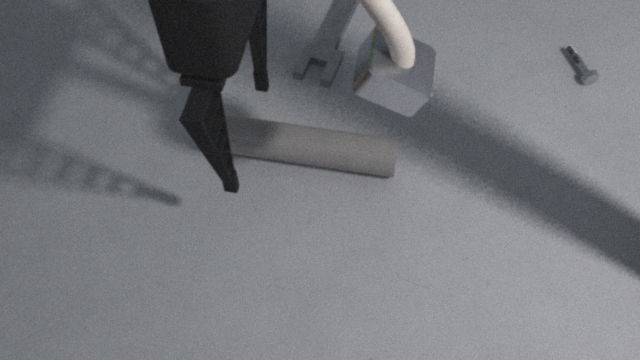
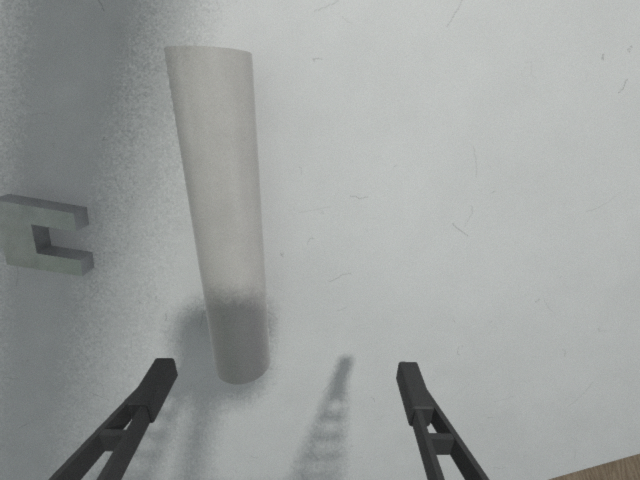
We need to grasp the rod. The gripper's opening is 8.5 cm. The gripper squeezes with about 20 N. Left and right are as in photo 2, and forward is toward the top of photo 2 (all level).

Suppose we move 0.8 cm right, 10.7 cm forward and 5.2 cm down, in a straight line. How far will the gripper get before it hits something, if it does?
About 7.6 cm
